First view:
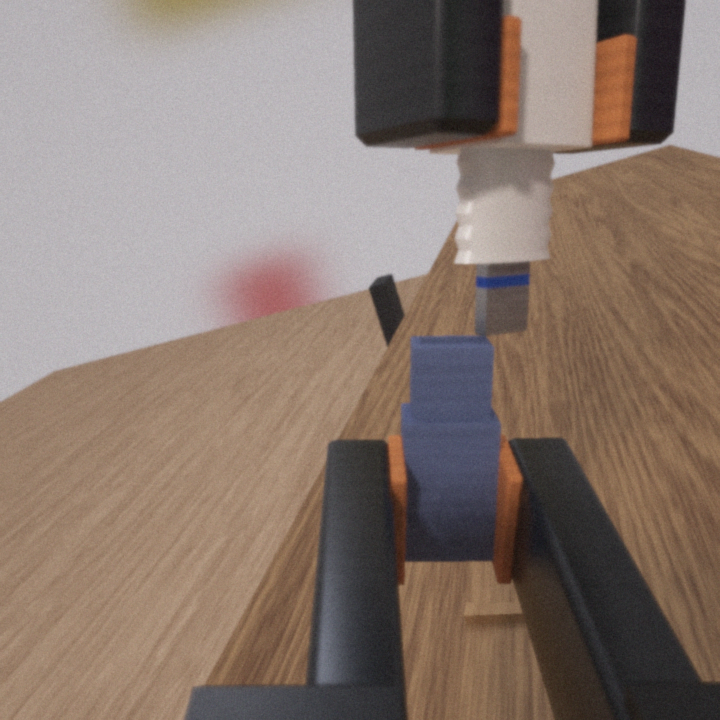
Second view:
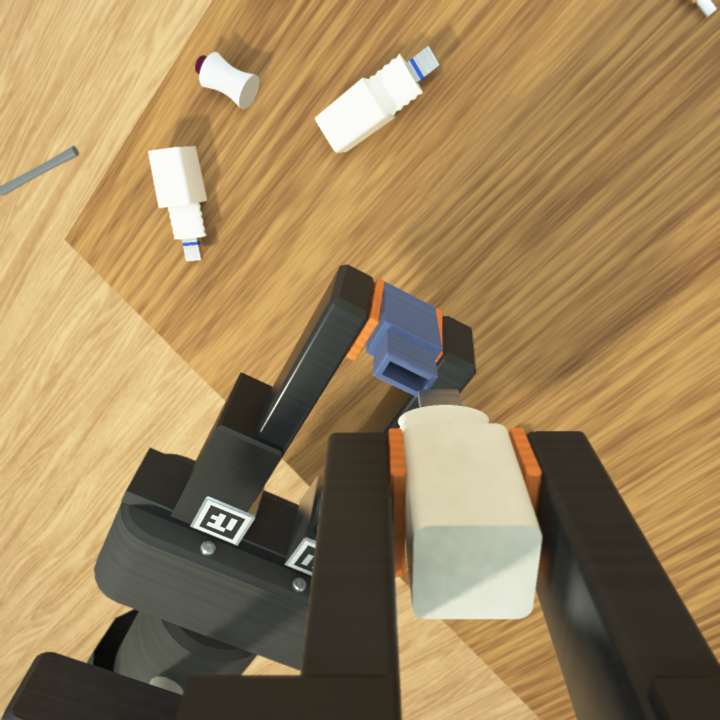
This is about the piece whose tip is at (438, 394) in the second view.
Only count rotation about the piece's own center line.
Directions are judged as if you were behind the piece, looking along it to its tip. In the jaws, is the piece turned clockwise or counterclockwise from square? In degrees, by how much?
0 deg
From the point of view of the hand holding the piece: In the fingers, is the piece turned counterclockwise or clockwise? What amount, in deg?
0 deg
